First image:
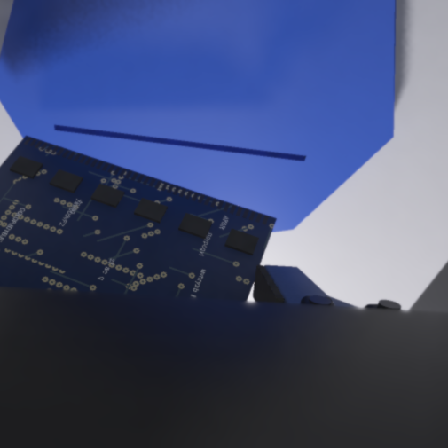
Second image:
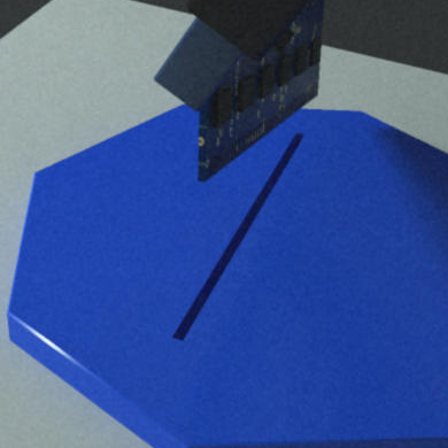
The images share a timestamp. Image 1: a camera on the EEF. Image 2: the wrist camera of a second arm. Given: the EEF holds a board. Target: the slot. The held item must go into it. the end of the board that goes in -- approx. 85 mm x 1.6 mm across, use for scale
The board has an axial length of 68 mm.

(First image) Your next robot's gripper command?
Swing the board's rear end 15° right and 8° toward the camera, pivoting on its leading end. Move the board 9 mm right. Then push it straight in.

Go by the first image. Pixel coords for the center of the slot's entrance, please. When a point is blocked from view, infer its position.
(178,142)

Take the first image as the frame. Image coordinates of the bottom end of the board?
(144,175)

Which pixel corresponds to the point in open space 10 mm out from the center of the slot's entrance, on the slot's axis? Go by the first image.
(176,161)

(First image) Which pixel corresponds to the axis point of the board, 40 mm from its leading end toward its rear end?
(86,275)

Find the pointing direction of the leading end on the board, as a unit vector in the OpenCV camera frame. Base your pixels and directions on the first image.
[0.39, -0.76, 0.52]

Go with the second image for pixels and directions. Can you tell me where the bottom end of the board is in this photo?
(268,131)

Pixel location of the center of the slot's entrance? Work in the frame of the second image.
(248,221)

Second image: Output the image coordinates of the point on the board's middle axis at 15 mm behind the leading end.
(271,65)

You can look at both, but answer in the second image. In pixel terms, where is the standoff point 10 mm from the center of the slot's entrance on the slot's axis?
(251,185)

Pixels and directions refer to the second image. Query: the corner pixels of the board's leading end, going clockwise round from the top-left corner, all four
(201,178), (310,96), (316,97), (209,179)

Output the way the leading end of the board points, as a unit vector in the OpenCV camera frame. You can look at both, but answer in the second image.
[-0.08, 0.93, 0.35]

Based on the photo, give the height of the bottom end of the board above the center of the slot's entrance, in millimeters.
20 mm

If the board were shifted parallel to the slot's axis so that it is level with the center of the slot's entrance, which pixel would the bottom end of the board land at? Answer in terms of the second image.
(261,201)

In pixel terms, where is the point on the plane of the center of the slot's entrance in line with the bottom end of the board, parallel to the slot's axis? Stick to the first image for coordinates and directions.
(152,138)
